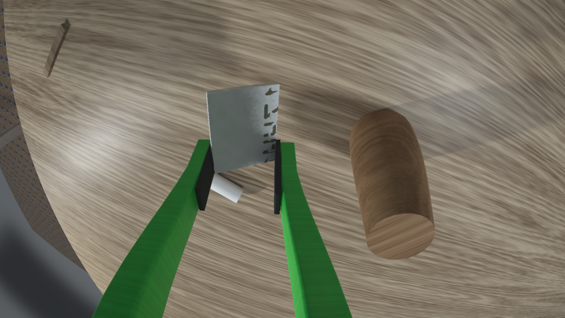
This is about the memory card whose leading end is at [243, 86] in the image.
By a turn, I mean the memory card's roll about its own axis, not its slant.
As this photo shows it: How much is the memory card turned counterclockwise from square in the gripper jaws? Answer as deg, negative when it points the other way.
+24
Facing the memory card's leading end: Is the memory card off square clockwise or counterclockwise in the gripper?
counterclockwise
